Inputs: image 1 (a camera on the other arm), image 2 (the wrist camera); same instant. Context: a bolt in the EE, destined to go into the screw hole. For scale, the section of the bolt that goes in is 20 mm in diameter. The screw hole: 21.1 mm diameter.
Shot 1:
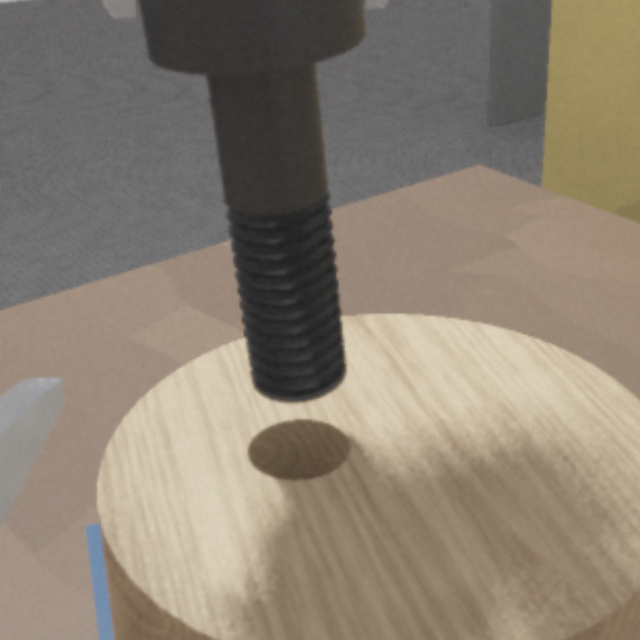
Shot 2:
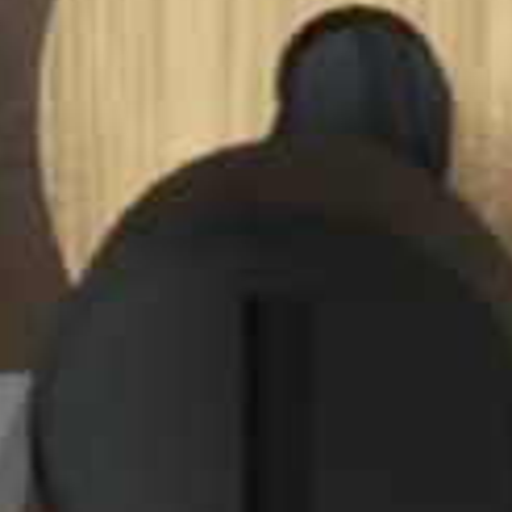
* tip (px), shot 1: (299, 376)
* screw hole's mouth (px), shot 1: (299, 448)
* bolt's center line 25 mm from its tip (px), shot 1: (286, 267)
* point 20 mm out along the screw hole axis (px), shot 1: (295, 363)
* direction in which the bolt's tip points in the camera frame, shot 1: [0.07, 0.91, 0.40]
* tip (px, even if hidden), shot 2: (369, 105)
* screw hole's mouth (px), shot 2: (358, 86)
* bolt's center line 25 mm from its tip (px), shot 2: (351, 176)
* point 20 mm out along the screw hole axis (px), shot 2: (358, 133)
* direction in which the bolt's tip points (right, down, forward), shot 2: [0.12, -0.26, 0.96]
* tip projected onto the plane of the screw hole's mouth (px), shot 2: (368, 70)
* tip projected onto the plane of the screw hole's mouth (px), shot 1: (302, 441)
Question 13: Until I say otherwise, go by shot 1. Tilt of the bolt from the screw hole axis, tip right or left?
right
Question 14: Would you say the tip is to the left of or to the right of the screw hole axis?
right
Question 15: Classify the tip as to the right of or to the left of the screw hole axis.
right
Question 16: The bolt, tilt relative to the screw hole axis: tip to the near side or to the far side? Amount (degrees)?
2° to the far side
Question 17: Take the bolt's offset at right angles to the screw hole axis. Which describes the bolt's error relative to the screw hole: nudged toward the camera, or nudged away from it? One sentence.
It's nudged away from the camera.
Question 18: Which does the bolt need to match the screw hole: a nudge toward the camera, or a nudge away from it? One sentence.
It needs a nudge toward the camera.
